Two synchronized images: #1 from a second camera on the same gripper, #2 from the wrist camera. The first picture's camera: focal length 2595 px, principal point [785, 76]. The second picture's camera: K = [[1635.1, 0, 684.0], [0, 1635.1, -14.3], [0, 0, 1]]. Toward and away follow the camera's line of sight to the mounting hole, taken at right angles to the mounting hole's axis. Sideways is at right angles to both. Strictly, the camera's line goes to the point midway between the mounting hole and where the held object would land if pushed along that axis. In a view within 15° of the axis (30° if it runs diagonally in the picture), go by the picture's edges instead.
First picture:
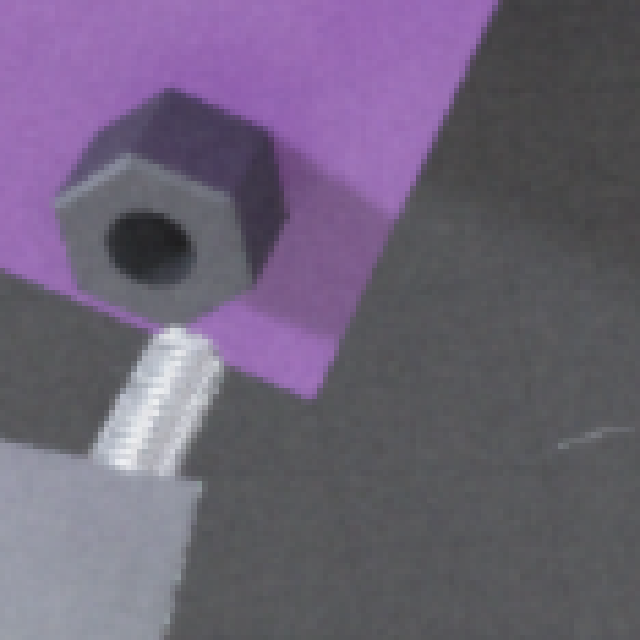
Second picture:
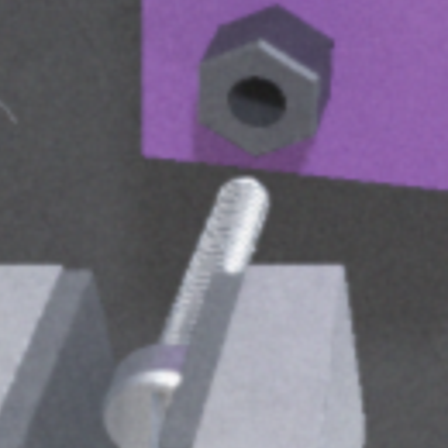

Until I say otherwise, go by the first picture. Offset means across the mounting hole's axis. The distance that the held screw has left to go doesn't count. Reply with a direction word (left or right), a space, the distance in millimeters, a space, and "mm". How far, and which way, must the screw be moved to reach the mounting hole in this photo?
left 4.2 mm
